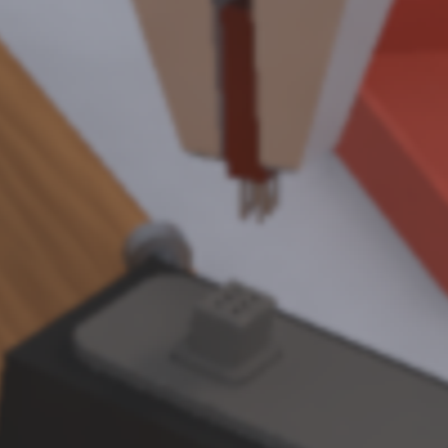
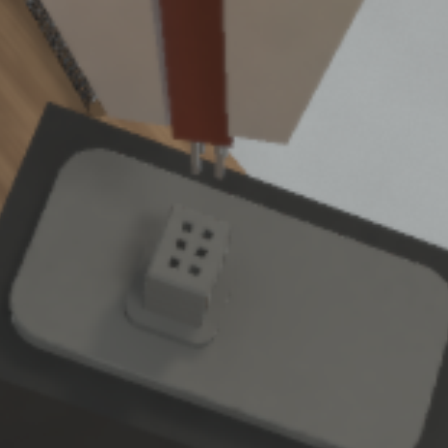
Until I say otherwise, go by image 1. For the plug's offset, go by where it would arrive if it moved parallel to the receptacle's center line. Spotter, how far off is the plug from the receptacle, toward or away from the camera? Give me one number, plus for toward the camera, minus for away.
-3.3 mm
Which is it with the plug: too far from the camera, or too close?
Too far from the camera, 3.3 mm.
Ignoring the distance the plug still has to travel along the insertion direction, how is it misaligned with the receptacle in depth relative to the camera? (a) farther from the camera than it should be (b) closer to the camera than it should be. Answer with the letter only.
a
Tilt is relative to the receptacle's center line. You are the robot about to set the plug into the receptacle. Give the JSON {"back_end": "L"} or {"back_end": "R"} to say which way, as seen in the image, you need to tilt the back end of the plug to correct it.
{"back_end": "R"}
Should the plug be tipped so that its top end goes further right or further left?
right
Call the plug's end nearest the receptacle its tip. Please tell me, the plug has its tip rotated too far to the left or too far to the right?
Too far to the right.
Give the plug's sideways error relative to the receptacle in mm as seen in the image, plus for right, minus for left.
+1.2 mm
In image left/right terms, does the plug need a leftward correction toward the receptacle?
Yes
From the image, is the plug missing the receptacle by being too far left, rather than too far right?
No
